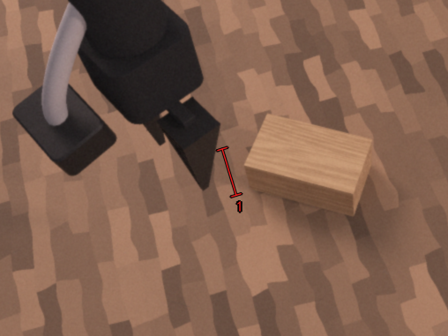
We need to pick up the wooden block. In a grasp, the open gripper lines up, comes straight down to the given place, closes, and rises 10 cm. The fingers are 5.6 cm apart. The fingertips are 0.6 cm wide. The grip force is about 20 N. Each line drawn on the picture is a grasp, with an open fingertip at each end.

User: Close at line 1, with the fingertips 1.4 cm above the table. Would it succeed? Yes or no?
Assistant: No
